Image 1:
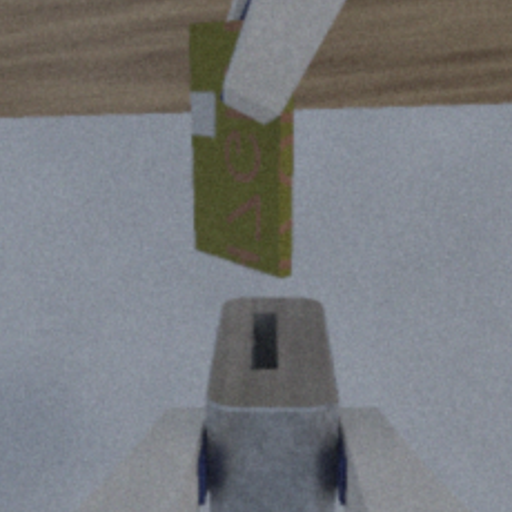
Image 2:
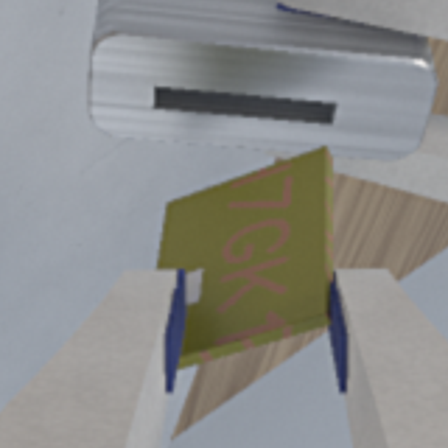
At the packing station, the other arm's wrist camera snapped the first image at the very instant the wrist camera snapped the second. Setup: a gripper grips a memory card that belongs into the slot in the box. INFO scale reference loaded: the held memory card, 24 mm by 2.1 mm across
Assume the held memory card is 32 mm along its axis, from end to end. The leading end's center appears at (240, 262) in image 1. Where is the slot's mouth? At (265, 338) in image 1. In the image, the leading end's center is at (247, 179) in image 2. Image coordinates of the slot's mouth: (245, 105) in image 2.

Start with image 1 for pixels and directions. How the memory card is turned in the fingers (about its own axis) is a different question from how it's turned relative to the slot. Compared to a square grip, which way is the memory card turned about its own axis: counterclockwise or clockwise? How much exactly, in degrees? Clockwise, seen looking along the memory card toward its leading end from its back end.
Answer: counterclockwise, 25°
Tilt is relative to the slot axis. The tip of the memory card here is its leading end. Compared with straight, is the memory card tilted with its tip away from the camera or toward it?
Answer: It's tilted with its tip toward the camera.
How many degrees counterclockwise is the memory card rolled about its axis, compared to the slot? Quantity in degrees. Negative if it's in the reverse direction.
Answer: 33
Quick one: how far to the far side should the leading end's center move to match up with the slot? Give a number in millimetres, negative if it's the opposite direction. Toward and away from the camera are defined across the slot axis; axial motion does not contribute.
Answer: 1
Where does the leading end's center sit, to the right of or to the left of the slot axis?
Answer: left
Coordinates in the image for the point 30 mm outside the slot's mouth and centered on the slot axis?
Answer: (264, 131)
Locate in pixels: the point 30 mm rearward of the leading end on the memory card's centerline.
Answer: (238, 37)
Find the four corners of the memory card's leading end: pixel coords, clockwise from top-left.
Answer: (194, 250), (206, 249), (291, 277), (278, 278)
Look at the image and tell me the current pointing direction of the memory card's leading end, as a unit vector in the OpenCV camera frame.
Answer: [-0.01, 0.92, 0.38]
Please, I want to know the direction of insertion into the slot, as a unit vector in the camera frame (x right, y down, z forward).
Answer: [0.00, 0.90, 0.44]
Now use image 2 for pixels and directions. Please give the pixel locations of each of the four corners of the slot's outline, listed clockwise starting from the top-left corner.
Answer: (154, 86), (337, 102), (332, 125), (152, 108)
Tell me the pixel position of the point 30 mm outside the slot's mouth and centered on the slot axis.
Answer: (247, 248)
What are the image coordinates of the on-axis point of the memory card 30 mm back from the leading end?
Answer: (234, 336)
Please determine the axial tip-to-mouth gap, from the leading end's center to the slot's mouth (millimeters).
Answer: 12 mm
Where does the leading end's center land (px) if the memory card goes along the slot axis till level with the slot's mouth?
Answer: (246, 127)
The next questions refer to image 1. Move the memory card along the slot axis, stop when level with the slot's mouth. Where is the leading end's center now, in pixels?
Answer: (241, 340)
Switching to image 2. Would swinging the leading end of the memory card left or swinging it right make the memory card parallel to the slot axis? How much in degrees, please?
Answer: left, 4°
